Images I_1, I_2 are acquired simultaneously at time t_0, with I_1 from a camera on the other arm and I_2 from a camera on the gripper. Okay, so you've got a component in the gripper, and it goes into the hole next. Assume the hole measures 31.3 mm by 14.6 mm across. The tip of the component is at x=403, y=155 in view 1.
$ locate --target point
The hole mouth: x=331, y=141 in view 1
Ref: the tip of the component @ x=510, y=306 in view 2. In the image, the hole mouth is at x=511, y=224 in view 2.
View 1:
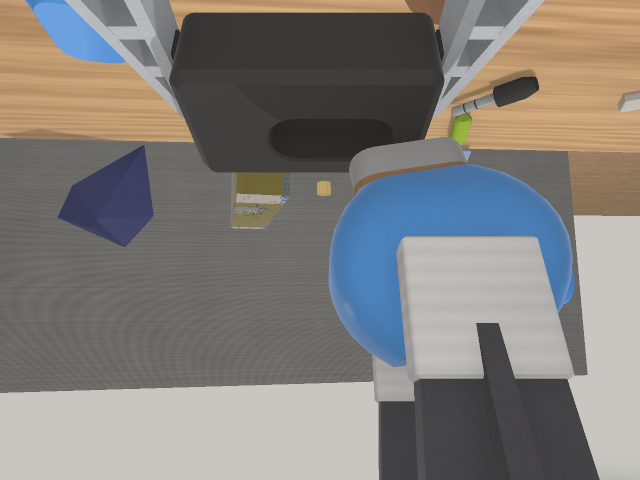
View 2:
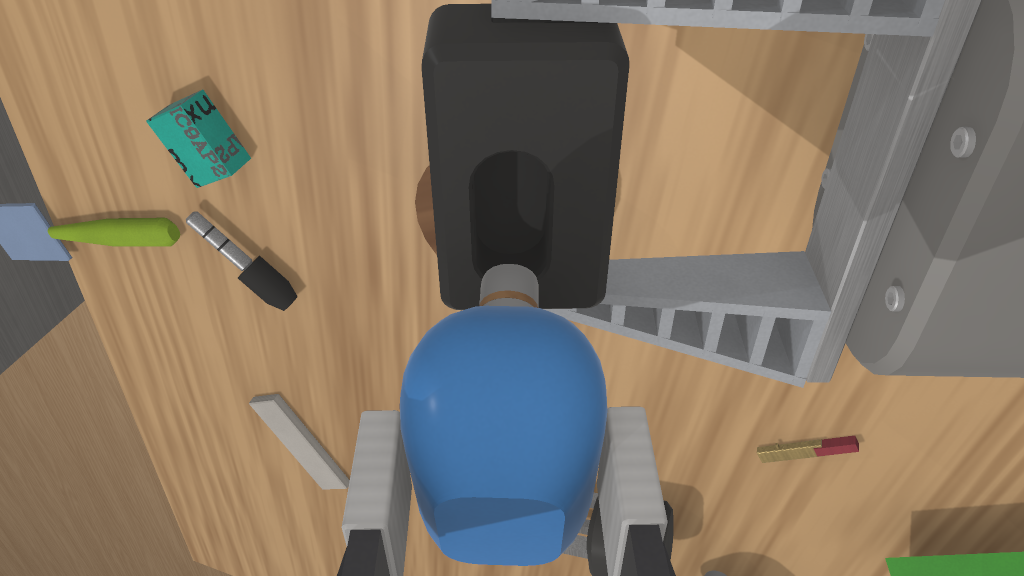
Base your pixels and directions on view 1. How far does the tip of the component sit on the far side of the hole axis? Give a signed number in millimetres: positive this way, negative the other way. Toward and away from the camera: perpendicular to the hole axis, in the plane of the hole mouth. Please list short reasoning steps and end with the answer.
View 1: tip at x=403, y=155, hole at x=331, y=141
View 2: tip at x=510, y=306, hole at x=511, y=224
Let g be the gap along the axis, d the offset away from view 1's camera, and s the offset to the right in view 1
s ≈ 17.4 mm
In view 1 it looks 3.7 mm out along the axis: 0.76 g + 0.64 d - 0.07 s = 3.7
In view 2 it looks -0.8 mm across the axis (right is positive): -0.99 d + 0.12 s = -0.8
Solving: g = 4.0 mm, d = 2.9 mm
=> 2.9
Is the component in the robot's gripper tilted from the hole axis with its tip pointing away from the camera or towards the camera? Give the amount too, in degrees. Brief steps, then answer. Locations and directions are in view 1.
Tip at x=403, y=155
20 mm back along its center line: x=426, y=228
If it were straight, that would be at x=411, y=227
The difference has a component of 3.3 px away from the camera
At about 2.1 px/mm, that's 3.3 / 2.1 = 1.6 mm
Its rear end leans asin(1.6 / 20) = 5° that way, so its tip points towards the camera
=> 5° towards
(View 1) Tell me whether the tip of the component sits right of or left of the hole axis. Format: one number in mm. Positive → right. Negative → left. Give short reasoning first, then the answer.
Tip at x=403, y=155, hole at x=331, y=141
Gap along the axis ≈ 3.9 mm
Pushed straight in, it lands at x=402, y=142
Its miss has a component of 70.5 px right
Scale that way ≈ 4.06 px/mm
Offset = 70.5 / 4.06 = 17.4 mm
=> 17.4
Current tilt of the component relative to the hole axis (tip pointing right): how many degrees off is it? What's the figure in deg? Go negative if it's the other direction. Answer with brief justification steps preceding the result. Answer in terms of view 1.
Tip at x=403, y=155
20 mm back along its center line: x=426, y=228
If it were straight, that would be at x=411, y=227
The difference has a component of 15.1 px right
At about 4.57 px/mm, that's 15.1 / 4.57 = 3.3 mm
Its rear end leans asin(3.3 / 20) = 9° that way, so its tip points left
=> -9
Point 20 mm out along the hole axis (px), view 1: x=332, y=211
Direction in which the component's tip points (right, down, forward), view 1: [-0.17, -0.91, 0.39]
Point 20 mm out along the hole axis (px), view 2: x=513, y=292
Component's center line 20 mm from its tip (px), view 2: x=506, y=391
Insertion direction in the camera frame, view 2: [-0.02, -0.65, 0.76]
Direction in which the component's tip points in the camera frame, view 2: [0.03, -0.77, 0.64]
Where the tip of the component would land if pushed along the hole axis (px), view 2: x=509, y=294
